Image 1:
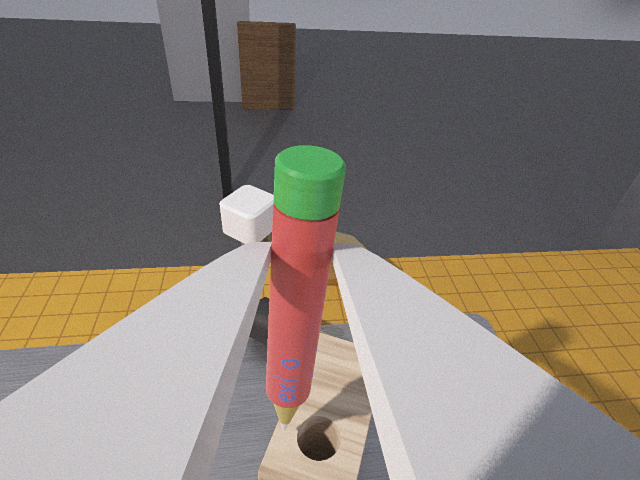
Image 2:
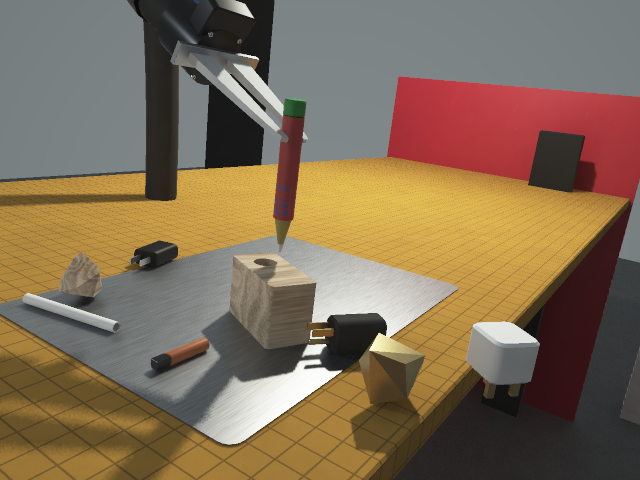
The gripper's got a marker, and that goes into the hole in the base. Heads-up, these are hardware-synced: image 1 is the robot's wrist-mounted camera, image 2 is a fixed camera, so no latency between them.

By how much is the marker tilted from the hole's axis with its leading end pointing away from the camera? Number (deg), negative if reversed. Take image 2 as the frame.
+4
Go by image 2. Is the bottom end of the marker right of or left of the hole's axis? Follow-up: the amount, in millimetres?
12.1 mm right
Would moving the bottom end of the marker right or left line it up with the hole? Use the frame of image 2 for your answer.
left
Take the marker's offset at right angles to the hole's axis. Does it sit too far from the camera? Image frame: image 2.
Yes.
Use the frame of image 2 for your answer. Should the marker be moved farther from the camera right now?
No
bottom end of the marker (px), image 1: x=284, y=428
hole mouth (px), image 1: x=318, y=437
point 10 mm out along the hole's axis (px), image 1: x=320, y=427
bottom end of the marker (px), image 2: x=279, y=251
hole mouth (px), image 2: x=265, y=262
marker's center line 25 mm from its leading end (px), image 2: x=282, y=226
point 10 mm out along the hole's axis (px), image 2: x=266, y=251
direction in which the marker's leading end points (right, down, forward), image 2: [-0.12, 0.94, 0.33]
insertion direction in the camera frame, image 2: [-0.11, 0.96, 0.26]
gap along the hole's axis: 7.4 mm
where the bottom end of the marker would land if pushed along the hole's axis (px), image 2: x=279, y=259
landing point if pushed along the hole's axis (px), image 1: x=284, y=435
